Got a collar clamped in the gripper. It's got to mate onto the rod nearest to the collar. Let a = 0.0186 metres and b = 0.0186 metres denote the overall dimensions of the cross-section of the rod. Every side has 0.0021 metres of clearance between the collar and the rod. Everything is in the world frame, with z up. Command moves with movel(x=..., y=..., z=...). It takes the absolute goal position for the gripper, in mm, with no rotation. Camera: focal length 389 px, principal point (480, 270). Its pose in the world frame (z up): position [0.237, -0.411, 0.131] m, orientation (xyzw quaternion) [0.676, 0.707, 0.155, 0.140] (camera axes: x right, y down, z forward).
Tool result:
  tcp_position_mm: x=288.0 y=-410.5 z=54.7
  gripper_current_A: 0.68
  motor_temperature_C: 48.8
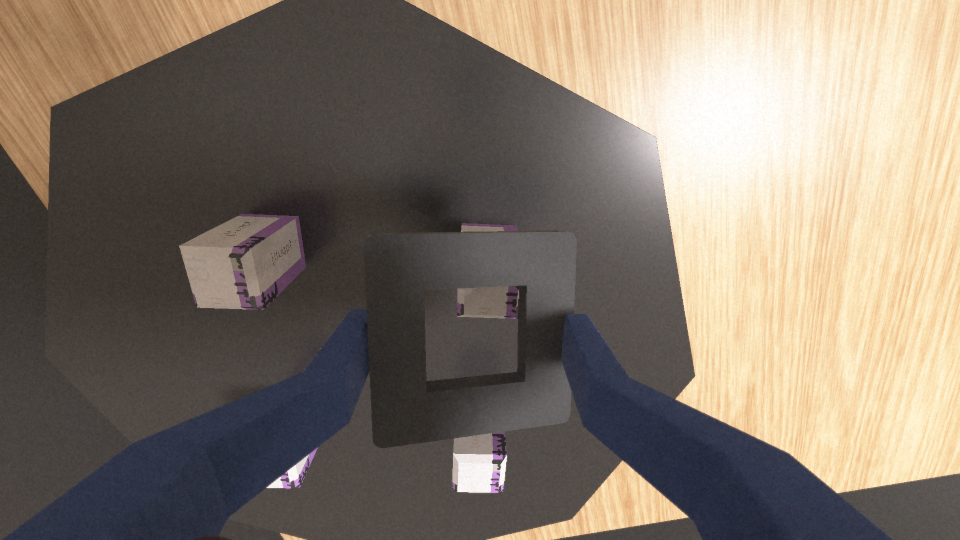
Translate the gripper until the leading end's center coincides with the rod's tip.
movel(x=286.5, y=-405.3, z=37.7)
